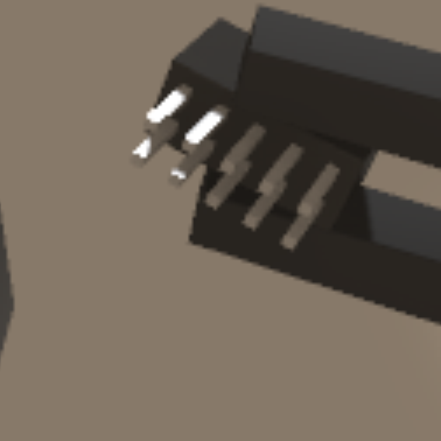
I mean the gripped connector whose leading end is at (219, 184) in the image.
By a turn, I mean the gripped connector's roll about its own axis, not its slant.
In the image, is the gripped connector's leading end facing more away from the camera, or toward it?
Toward
